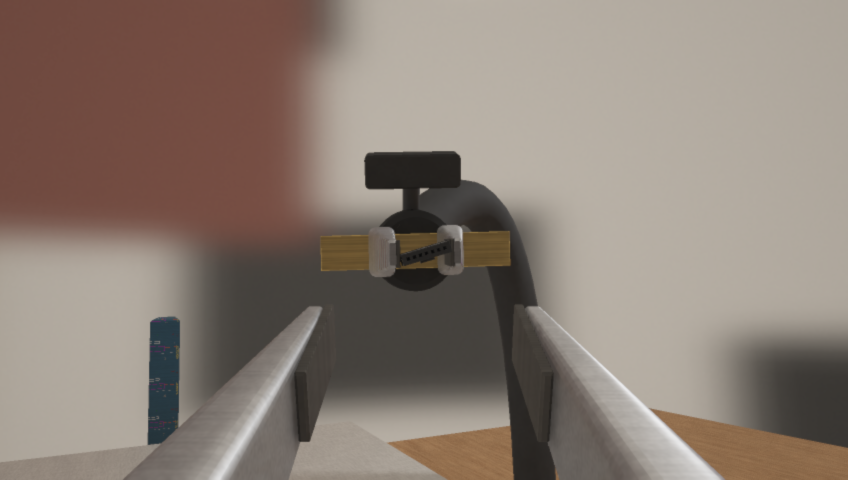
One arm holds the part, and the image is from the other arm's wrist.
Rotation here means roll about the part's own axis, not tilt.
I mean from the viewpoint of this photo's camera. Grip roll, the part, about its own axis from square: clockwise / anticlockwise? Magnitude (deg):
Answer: 15 degrees anticlockwise
